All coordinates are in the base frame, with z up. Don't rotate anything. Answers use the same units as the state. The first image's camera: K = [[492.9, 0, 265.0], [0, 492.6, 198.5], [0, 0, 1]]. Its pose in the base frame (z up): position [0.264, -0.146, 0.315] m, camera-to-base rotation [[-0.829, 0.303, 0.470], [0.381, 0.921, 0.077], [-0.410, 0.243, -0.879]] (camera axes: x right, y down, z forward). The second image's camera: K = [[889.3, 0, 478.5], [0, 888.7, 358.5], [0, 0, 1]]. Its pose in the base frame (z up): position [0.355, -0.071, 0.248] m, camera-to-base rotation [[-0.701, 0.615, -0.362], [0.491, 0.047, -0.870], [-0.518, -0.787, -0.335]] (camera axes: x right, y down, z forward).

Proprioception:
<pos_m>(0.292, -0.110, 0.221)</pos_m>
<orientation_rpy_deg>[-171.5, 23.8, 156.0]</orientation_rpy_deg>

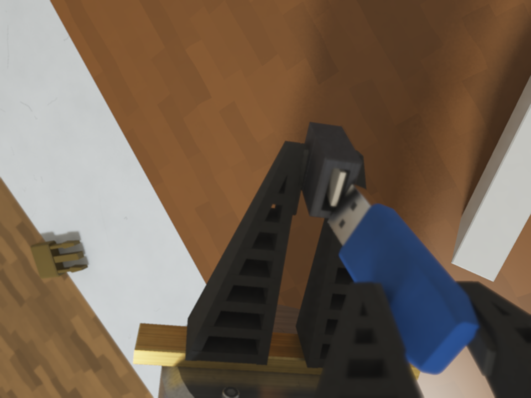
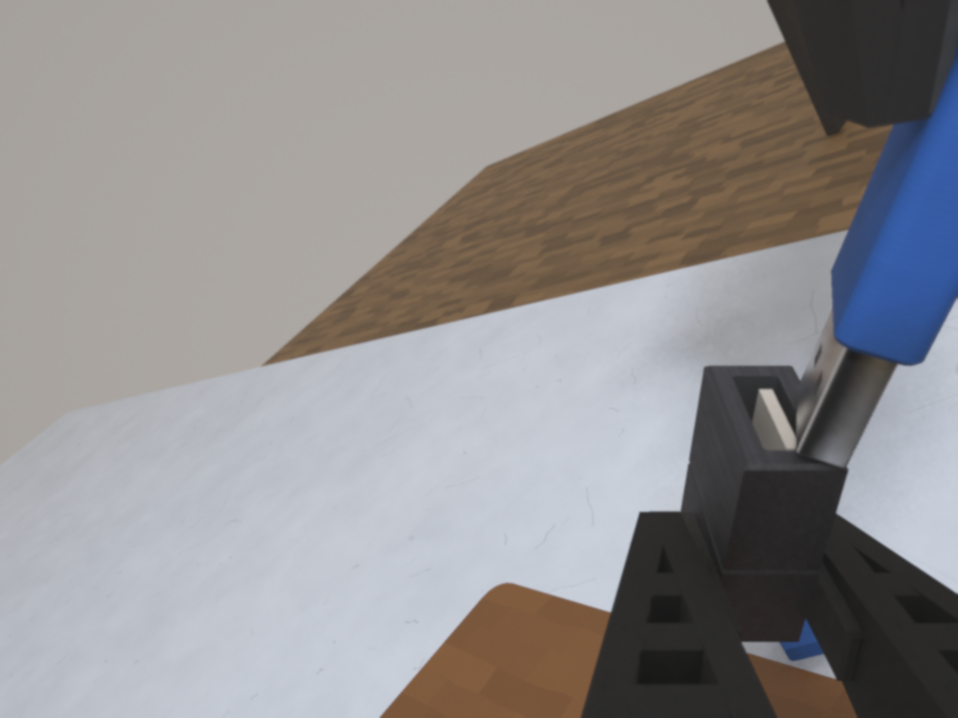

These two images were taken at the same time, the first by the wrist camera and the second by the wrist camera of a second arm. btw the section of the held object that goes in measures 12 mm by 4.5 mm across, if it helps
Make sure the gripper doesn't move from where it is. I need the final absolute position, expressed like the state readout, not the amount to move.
(0.292, -0.110, 0.221)
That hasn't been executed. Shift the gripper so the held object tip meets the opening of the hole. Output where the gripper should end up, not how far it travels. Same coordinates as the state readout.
(0.293, -0.115, 0.223)
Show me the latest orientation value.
[-171.5, 23.8, 156.0]
